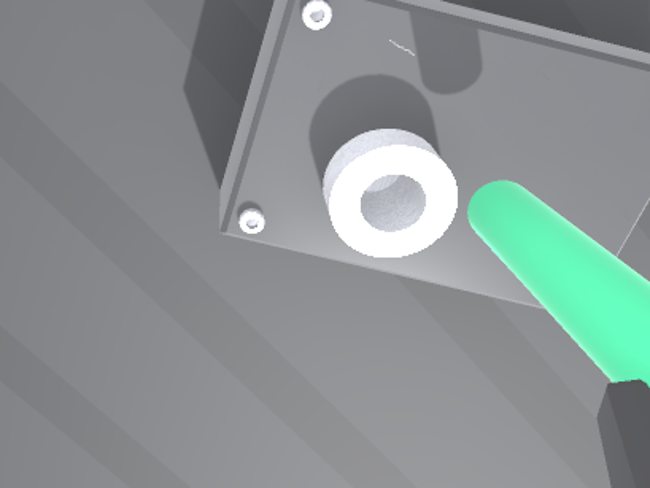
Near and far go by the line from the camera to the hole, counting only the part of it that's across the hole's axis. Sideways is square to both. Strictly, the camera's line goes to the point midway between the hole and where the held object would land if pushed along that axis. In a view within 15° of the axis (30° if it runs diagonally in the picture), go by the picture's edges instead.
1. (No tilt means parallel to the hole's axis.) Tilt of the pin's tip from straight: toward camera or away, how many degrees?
Away, 8°
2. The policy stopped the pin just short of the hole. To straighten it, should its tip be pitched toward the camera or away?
Its tip should be pitched toward the camera.
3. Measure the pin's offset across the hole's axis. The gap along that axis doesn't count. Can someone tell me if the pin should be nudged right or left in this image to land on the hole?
It should be nudged left.
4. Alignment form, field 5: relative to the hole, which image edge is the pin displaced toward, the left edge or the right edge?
Right edge
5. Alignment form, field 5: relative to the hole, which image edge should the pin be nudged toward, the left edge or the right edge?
Left edge
